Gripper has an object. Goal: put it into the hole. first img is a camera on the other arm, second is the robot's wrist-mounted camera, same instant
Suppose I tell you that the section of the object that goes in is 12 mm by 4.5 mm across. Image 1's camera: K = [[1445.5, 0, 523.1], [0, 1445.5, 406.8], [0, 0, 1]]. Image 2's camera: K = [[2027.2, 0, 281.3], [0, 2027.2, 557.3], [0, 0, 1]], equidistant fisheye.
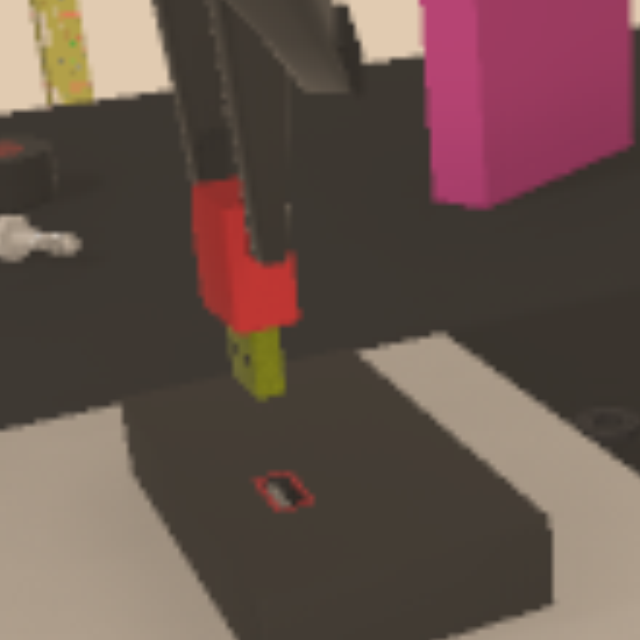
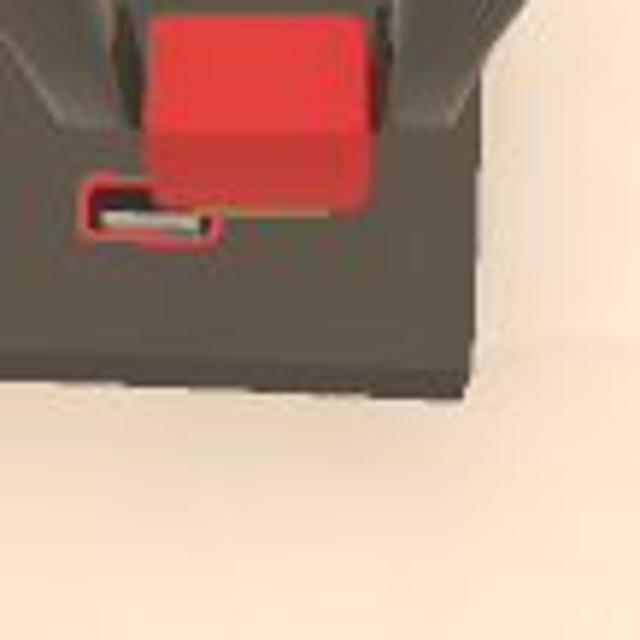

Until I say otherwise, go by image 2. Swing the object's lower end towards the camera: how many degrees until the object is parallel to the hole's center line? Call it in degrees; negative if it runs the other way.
0

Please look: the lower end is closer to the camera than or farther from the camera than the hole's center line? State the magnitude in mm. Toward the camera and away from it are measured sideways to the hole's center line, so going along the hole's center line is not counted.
closer, 8 mm

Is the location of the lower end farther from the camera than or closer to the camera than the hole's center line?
closer
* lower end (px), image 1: [259, 384]
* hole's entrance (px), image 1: [283, 490]
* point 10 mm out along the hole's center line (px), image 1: [276, 438]
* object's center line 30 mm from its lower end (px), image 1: [237, 200]
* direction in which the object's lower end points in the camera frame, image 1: [0.04, 0.91, 0.41]
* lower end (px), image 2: [261, 192]
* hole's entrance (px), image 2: [149, 209]
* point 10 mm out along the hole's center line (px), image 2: [141, 181]
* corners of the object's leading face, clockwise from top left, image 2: [194, 168], [329, 169], [329, 217], [193, 216]
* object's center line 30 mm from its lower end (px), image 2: [254, 79]
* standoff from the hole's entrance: 26 mm
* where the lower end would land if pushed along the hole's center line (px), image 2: [267, 263]
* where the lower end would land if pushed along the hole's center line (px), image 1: [277, 527]

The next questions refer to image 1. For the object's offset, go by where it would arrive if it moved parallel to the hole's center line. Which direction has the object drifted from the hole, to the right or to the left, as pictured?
It has drifted to the left.

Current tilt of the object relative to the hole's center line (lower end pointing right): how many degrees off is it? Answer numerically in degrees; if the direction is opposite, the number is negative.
0
